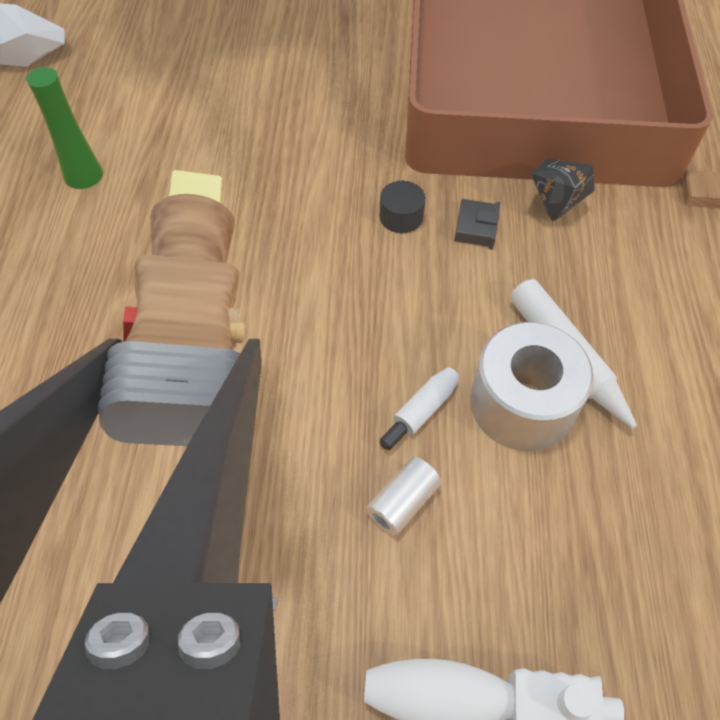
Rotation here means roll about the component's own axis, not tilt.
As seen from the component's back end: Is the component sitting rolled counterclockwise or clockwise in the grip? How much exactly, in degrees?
clockwise, 13.0°

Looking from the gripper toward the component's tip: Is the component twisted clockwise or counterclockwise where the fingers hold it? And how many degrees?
clockwise, 13.0°

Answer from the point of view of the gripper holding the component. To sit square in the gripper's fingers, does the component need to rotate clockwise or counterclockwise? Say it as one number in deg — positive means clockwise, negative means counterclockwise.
-13.0
